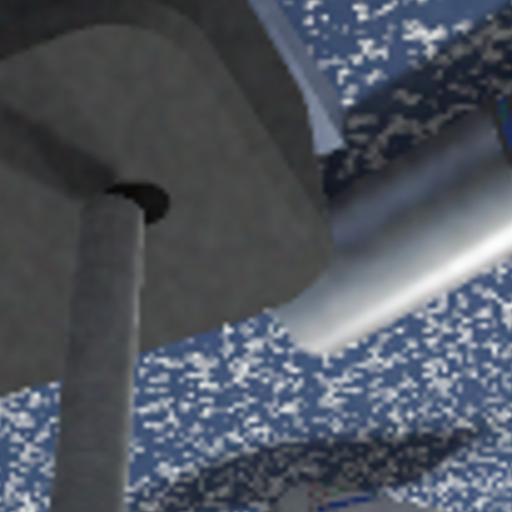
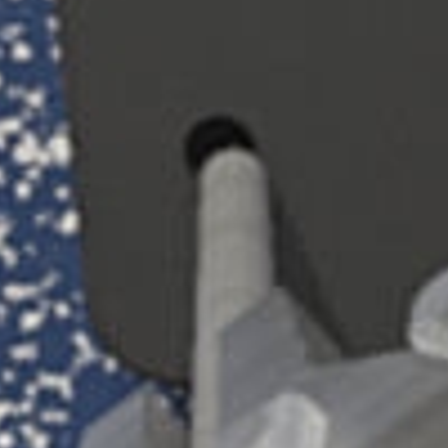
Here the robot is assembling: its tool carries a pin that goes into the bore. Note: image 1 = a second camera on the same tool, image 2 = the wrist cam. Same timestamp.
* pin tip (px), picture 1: (111, 218)
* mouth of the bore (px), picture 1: (134, 204)
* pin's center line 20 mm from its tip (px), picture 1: (99, 364)
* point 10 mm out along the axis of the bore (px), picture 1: (138, 277)
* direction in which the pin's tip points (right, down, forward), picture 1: [0.02, -0.61, 0.79]
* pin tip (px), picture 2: (234, 181)
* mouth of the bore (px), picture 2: (219, 151)
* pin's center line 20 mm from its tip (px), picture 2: (235, 254)
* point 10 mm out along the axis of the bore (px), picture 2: (213, 173)
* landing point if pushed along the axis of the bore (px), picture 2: (235, 174)
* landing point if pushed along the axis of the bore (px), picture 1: (110, 195)
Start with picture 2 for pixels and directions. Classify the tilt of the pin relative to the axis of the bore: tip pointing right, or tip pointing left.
left
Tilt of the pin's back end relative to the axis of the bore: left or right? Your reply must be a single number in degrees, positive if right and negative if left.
3.5
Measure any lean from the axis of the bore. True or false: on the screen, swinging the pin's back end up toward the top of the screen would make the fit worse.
False
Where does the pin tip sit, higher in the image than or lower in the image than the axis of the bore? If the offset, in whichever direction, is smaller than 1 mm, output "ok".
lower
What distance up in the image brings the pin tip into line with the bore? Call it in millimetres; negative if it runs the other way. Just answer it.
2.5
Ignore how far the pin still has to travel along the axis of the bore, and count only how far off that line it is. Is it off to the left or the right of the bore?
right
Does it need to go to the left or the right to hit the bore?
left
